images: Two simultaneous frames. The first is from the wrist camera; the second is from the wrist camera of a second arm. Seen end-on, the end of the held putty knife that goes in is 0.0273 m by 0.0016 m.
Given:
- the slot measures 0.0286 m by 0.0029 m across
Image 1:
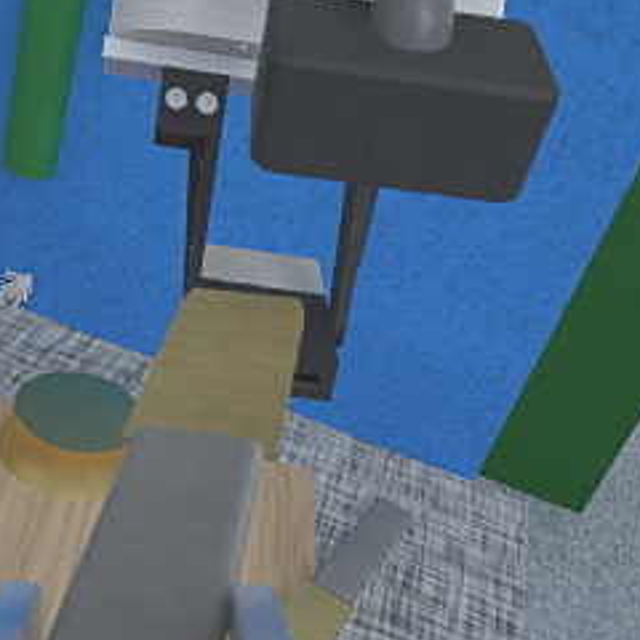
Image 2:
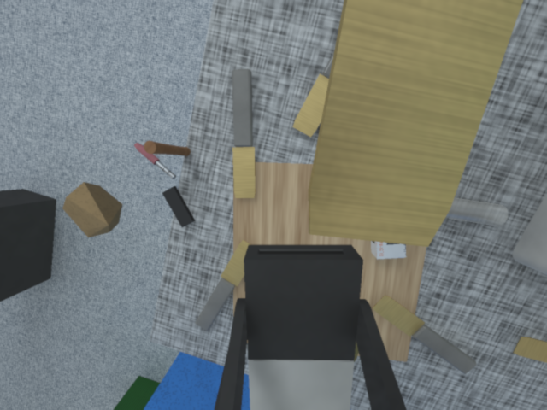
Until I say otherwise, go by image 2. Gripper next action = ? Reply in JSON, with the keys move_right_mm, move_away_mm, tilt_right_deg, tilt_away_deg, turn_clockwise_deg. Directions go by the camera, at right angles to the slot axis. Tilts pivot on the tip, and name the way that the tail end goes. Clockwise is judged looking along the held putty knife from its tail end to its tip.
{"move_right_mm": -16.2, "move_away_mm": 26.5, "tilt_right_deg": -9, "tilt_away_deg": -2, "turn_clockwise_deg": 7}
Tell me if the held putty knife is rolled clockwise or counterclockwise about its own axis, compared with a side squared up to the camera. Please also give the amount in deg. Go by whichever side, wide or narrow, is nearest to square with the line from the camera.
Counterclockwise, 34°
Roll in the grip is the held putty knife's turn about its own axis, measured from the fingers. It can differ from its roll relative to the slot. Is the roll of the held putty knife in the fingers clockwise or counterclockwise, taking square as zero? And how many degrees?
0°
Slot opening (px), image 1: [262, 373]
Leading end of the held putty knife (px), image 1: [246, 294]
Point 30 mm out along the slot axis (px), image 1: [267, 440]
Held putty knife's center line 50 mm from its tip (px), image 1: [210, 409]
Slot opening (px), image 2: [301, 251]
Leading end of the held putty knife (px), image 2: [370, 240]
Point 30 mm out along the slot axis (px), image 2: [303, 161]
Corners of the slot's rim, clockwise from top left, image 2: [259, 249], [342, 249], [344, 253], [258, 253]
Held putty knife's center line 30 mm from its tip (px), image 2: [417, 66]
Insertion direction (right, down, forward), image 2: [0.01, 0.97, 0.23]
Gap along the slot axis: 16.2 mm
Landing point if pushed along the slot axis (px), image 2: [363, 312]
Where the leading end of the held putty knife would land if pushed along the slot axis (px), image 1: [245, 264]
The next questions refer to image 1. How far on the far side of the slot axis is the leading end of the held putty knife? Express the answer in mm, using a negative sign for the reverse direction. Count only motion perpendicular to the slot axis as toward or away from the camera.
-30.9
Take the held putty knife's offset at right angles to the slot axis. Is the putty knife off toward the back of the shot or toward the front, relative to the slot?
Toward the front
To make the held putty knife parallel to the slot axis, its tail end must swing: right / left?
Right
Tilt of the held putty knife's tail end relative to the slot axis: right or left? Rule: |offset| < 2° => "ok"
Left
